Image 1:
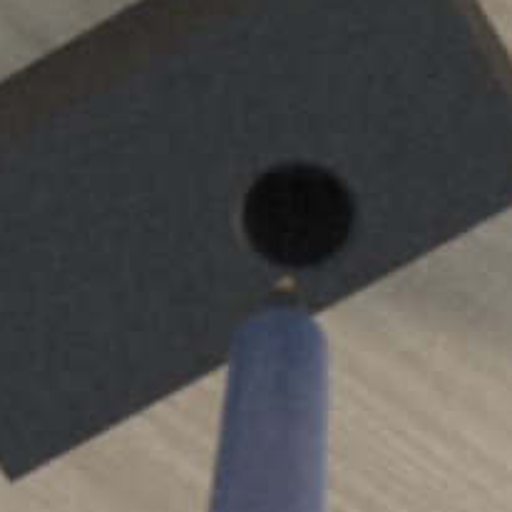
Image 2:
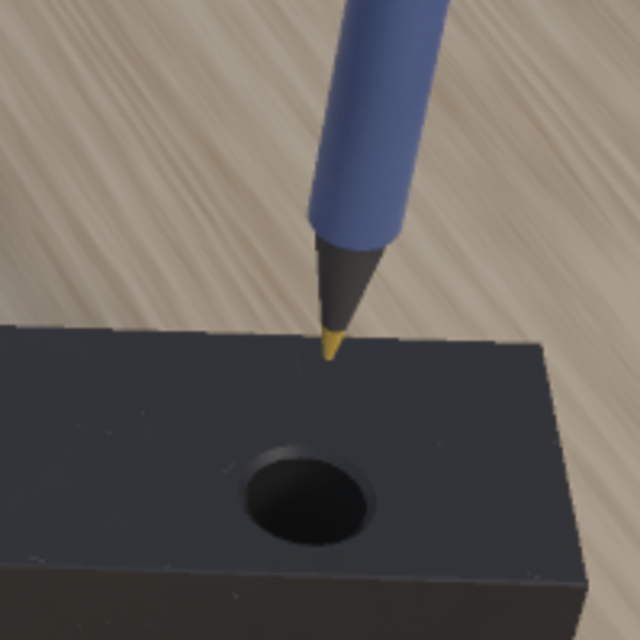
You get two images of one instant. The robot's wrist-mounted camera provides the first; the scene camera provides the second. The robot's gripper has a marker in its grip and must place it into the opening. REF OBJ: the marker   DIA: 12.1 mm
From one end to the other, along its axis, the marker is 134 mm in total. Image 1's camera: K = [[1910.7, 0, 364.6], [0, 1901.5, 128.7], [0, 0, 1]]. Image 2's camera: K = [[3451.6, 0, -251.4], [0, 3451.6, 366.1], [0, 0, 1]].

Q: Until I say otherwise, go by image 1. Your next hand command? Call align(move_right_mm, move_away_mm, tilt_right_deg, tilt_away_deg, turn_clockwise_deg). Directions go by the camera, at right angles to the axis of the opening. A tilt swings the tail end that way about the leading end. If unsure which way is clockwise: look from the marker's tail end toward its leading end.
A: align(0.8, -0.1, 0, 0, 0)
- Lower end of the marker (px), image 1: (285, 282)
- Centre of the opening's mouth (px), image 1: (296, 219)
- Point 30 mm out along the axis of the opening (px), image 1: (290, 293)
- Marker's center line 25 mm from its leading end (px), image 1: (279, 355)
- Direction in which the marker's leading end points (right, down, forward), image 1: [-0.01, -0.28, 0.96]
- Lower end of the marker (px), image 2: (328, 356)
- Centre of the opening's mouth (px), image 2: (307, 495)
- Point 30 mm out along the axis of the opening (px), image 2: (337, 336)
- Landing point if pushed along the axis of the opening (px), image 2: (301, 492)
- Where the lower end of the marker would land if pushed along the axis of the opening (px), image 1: (291, 219)
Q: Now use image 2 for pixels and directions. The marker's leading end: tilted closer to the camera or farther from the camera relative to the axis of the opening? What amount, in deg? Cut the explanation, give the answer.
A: 0°
